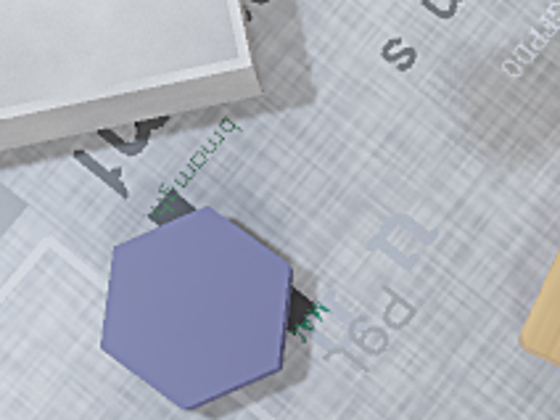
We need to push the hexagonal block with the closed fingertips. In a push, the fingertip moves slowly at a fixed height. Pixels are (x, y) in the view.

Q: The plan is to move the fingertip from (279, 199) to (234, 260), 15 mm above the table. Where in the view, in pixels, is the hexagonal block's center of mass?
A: (198, 309)

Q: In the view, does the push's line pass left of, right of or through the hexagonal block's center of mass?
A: Through it

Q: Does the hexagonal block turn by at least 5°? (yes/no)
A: no
